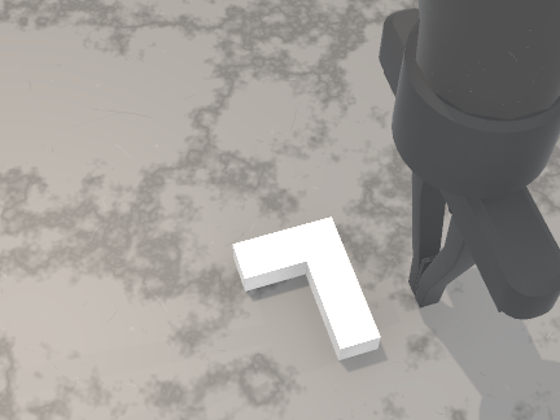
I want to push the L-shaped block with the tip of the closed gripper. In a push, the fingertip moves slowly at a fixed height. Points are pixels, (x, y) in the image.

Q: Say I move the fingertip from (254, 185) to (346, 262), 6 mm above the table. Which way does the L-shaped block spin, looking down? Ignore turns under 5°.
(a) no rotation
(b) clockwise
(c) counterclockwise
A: b
